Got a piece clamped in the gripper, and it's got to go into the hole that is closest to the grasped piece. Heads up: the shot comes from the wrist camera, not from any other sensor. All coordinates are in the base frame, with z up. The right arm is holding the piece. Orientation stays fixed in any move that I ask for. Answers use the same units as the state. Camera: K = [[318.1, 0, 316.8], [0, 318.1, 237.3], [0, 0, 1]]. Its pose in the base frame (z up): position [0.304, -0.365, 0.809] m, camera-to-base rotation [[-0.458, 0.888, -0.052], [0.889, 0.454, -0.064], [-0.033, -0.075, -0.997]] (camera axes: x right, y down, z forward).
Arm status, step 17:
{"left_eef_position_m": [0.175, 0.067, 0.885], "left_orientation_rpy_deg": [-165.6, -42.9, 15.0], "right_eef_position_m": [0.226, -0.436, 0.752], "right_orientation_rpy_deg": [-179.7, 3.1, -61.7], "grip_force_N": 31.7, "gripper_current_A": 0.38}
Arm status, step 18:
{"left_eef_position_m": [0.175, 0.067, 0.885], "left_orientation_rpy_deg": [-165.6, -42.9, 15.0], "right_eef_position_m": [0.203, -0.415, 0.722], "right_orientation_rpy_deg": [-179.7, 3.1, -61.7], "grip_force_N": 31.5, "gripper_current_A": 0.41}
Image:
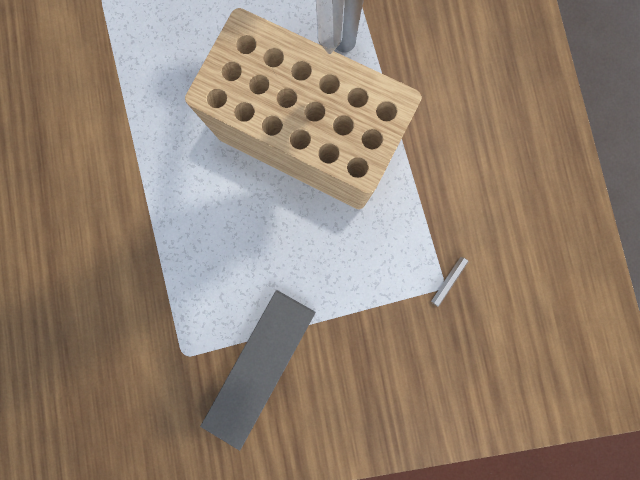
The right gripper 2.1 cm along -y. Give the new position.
[0.203, -0.436, 0.722]
